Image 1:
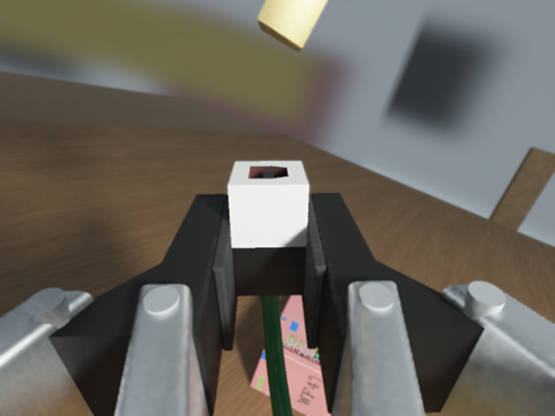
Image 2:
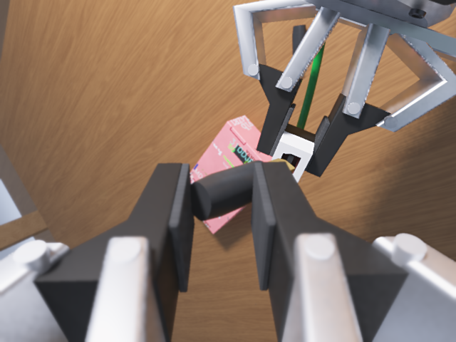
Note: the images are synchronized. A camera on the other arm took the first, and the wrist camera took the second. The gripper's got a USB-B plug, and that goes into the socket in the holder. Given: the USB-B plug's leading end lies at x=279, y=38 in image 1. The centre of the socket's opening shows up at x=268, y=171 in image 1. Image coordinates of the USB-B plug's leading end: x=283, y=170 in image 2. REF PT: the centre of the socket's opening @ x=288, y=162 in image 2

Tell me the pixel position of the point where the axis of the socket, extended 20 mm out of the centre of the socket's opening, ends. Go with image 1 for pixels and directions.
x=267, y=64

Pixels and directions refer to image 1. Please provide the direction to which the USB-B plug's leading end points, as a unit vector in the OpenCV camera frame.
[-0.49, 0.82, 0.31]

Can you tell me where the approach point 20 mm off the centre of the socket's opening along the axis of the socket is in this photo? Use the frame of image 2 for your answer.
x=281, y=184

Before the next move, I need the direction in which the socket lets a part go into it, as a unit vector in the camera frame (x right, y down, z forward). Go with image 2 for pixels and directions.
[0.32, -0.45, 0.83]

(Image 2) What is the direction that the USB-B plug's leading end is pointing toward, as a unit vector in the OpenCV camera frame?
[0.73, -0.23, 0.64]

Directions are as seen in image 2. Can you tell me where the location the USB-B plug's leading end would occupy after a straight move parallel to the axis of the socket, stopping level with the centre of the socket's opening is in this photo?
x=292, y=145

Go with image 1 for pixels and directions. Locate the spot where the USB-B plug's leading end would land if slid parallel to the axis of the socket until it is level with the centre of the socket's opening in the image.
x=278, y=185

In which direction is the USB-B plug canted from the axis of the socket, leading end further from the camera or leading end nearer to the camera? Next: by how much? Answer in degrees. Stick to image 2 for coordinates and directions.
1° further

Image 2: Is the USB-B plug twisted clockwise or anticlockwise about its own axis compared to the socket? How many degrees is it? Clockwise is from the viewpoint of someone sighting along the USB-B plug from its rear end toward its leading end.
3° clockwise

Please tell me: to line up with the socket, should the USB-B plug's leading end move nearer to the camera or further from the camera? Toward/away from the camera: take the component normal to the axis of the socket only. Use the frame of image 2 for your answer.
Further
